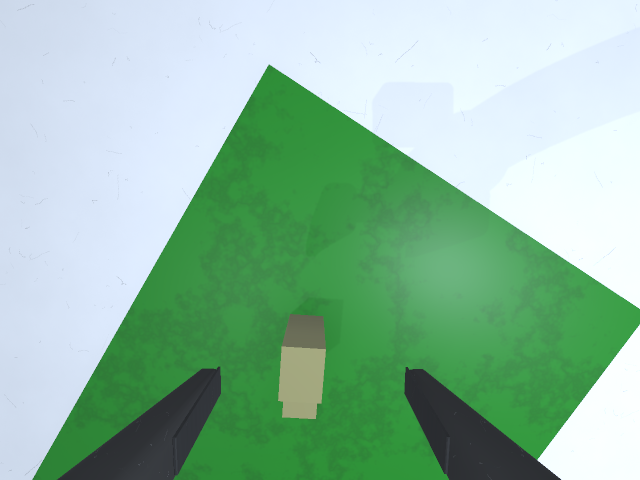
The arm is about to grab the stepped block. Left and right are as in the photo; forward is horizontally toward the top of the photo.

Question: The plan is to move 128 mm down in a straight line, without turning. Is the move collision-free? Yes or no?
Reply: No
